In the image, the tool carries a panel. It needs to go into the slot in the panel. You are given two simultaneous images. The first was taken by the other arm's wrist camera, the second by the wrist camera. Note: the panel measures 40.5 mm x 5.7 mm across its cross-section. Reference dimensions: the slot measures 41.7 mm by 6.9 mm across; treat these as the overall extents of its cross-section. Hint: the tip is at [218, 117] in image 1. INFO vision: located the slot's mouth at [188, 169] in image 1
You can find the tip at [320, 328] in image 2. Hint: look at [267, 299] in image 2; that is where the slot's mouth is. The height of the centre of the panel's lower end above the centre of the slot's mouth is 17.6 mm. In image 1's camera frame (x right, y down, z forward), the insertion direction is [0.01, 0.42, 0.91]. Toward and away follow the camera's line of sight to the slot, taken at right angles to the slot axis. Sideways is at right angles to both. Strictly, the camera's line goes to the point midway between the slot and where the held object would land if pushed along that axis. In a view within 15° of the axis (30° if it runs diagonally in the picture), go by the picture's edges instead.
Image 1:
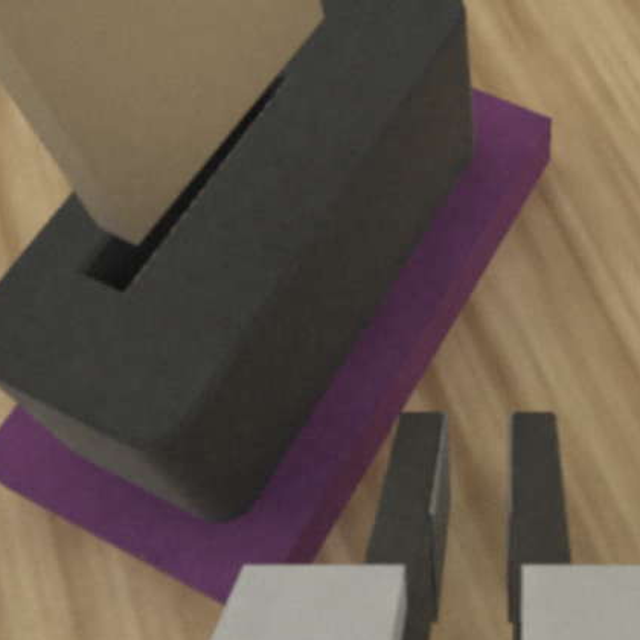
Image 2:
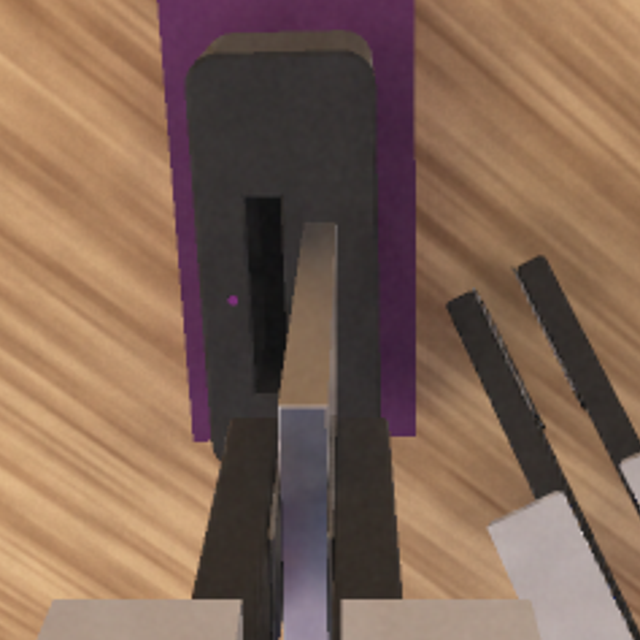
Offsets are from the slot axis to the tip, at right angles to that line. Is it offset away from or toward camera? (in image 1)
Toward

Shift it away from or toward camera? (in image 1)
Away

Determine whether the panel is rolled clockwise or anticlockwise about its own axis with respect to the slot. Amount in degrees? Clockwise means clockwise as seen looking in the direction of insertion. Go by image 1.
Clockwise, 1°

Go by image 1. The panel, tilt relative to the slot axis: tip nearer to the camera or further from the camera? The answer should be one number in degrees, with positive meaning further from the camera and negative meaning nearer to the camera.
-1

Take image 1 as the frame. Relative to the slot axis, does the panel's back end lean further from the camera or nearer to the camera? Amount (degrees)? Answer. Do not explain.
Further, 1°

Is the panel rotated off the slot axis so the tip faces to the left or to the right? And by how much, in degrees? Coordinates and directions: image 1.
0°
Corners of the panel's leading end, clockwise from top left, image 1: [288, 3], [324, 18], [137, 246], [99, 227]
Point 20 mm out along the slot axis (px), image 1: [139, 73]
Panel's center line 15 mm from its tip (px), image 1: [181, 29]
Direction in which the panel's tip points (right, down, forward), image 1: [0.01, 0.43, 0.90]
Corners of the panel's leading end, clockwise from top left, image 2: [304, 222], [335, 222], [336, 427], [306, 426]
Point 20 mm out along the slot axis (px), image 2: [260, 333]
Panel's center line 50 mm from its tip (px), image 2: [313, 441]
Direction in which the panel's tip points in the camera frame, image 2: [0.00, -0.36, 0.93]
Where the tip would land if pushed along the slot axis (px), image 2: [322, 297]
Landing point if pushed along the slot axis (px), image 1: [252, 197]

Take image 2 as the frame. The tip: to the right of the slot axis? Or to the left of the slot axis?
Right

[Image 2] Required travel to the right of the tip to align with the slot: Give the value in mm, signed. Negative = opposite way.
-11
